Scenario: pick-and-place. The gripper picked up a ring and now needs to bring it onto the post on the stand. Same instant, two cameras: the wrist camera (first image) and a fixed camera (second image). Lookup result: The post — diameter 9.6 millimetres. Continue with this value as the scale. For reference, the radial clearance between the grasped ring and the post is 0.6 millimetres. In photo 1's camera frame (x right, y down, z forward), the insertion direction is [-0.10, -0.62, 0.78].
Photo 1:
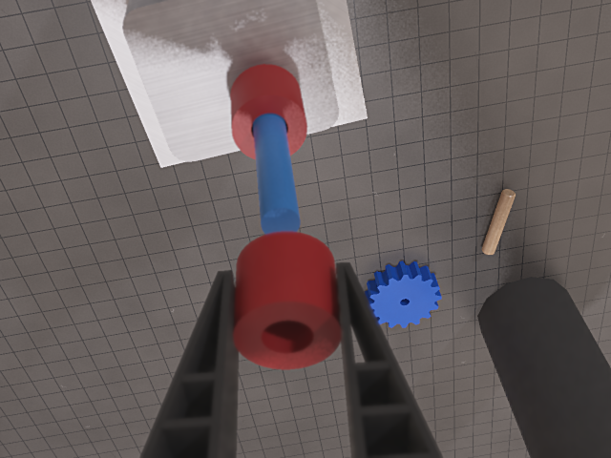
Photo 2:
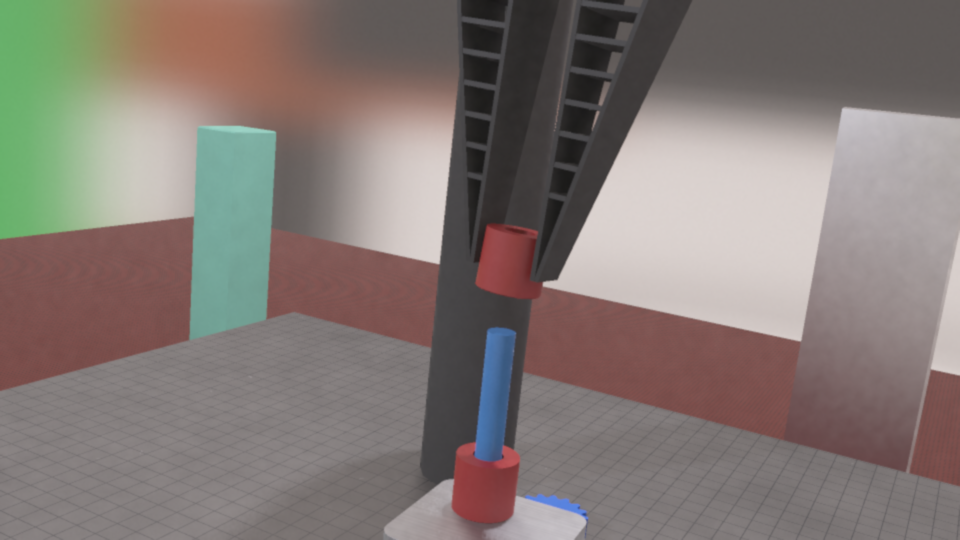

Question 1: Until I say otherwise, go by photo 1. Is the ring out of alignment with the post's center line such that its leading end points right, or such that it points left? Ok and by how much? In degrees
Right, 4°
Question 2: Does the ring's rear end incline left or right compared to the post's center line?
Left
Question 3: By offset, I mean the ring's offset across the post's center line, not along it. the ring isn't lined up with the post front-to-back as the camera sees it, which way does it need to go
forward, toward the camera
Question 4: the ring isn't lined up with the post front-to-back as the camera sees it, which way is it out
back, away from the camera
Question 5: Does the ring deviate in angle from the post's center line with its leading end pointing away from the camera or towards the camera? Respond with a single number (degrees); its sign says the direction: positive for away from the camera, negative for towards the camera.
-4
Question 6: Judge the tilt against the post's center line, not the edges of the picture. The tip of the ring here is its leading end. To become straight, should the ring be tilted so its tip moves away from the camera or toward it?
It should be tilted so its tip moves away from the camera.
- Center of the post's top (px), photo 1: [280, 223]
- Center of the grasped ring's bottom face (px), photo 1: [285, 266]
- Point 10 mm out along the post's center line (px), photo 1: [283, 250]
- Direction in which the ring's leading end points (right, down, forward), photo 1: [-0.04, -0.68, 0.73]
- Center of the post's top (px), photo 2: [501, 331]
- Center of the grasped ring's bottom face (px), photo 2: [507, 290]
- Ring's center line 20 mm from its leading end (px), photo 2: [519, 232]
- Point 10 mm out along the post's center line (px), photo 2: [504, 303]
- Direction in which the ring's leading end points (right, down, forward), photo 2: [-0.19, 0.96, 0.18]
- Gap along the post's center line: 14.4 mm
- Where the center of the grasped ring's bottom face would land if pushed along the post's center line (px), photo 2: [503, 331]
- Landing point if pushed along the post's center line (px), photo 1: [281, 227]
